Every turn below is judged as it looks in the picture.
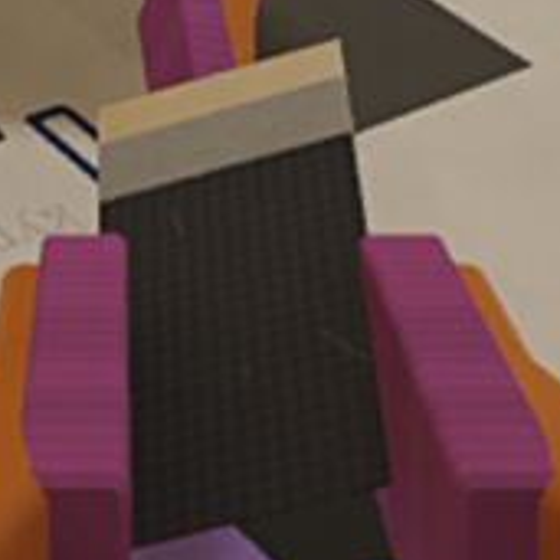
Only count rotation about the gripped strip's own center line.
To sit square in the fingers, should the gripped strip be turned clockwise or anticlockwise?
Clockwise
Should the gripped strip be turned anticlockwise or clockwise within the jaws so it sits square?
Clockwise
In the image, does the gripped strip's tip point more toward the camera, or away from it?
Away
